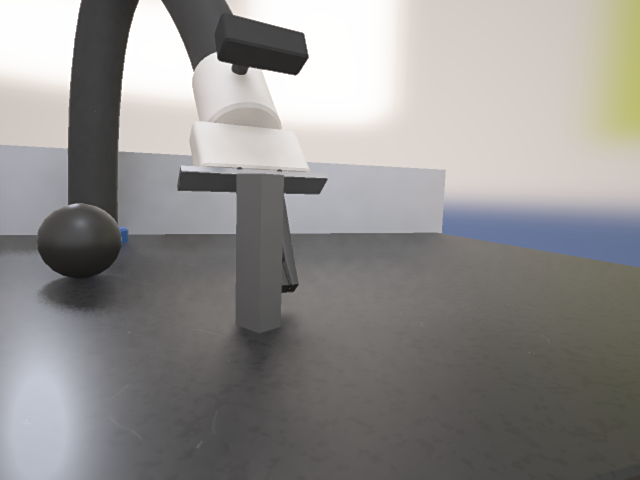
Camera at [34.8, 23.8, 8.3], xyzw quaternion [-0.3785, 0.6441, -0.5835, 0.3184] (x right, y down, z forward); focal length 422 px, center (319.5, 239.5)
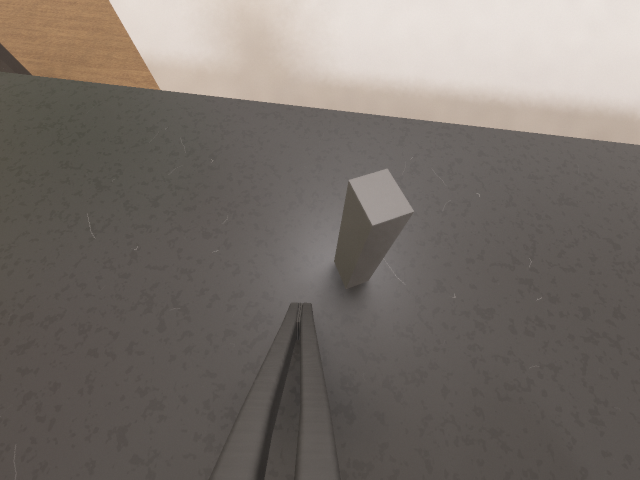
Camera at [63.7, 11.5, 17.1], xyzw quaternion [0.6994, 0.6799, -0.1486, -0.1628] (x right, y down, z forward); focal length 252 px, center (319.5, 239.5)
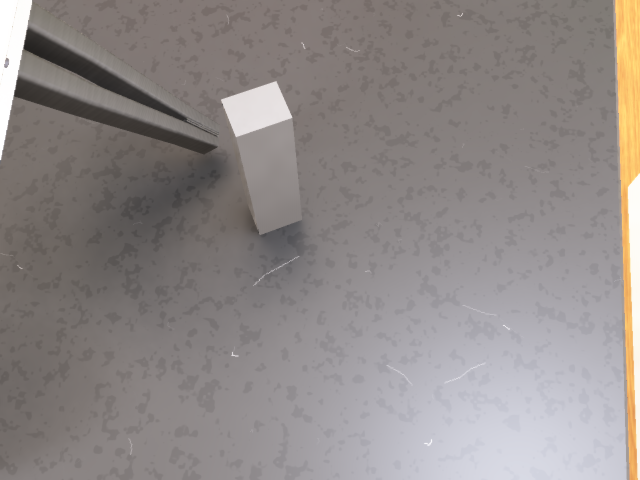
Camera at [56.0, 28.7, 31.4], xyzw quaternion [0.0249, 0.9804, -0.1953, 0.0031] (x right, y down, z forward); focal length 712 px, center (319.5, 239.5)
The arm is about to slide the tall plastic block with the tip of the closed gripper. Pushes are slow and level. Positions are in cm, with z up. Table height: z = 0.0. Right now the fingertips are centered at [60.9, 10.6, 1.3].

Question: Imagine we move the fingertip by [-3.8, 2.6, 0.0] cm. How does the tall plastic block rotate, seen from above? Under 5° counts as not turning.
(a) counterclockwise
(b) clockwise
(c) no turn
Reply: b

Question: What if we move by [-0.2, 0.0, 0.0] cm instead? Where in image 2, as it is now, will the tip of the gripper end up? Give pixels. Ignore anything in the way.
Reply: [301, 307]
